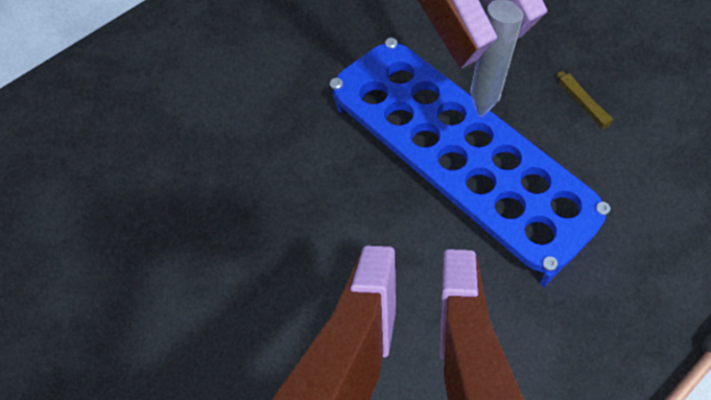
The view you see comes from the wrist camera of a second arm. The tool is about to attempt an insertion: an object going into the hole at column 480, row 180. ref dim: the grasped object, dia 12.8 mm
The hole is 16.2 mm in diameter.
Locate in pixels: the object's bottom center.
[480, 114]
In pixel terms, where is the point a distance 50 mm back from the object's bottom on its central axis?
[505, 11]
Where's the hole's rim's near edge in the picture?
[479, 194]
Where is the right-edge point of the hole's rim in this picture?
[496, 182]
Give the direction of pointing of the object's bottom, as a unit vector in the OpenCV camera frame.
[-0.14, 0.45, 0.88]
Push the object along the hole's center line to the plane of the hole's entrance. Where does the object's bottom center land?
[475, 164]
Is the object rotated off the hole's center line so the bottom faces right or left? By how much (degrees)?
Left, 6 degrees
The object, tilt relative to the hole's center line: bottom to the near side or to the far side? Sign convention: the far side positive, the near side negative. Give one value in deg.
-6
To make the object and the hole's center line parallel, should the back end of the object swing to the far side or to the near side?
Near side
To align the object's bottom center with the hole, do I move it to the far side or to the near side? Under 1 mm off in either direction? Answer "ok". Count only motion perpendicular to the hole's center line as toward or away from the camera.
Near side
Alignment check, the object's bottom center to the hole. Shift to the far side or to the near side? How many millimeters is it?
Near side, 9 mm
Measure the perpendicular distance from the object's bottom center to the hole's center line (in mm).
10 mm
